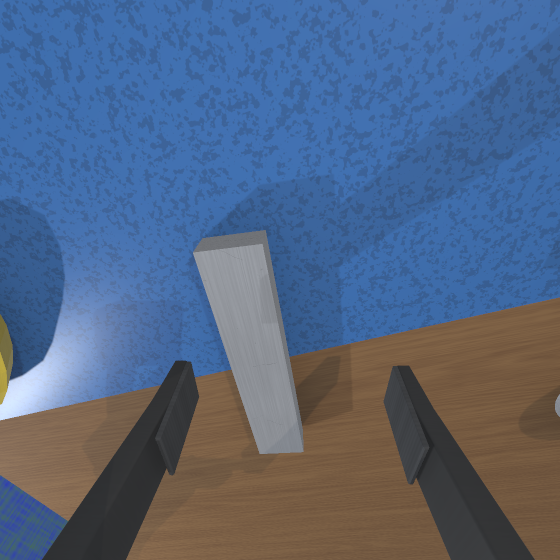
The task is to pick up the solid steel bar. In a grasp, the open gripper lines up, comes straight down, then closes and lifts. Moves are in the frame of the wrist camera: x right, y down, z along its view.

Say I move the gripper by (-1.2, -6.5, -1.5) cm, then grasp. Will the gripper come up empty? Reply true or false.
true
